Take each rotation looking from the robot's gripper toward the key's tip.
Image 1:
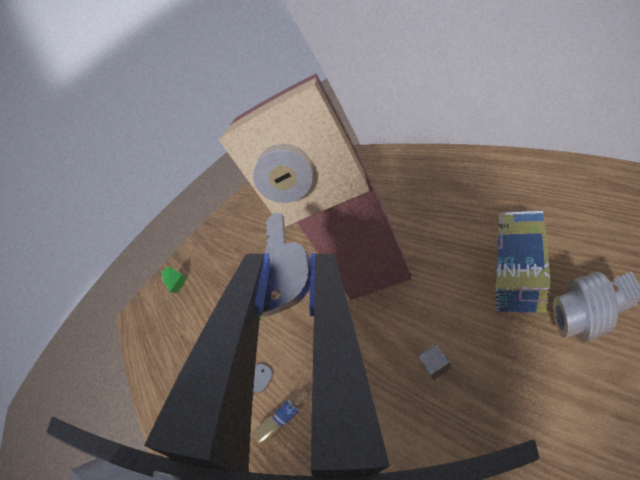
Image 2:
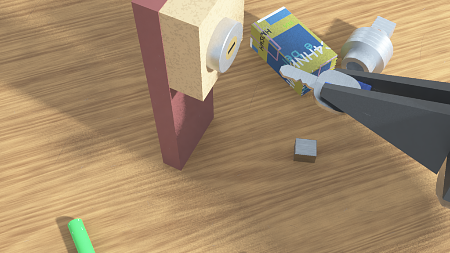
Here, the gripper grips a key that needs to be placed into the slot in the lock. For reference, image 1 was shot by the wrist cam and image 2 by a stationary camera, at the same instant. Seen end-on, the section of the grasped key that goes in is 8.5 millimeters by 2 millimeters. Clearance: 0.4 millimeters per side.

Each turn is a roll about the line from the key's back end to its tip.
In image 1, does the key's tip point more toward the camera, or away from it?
away
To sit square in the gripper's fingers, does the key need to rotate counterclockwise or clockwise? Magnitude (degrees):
clockwise, 29°
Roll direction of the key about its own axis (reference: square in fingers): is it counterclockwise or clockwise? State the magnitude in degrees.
counterclockwise, 29°
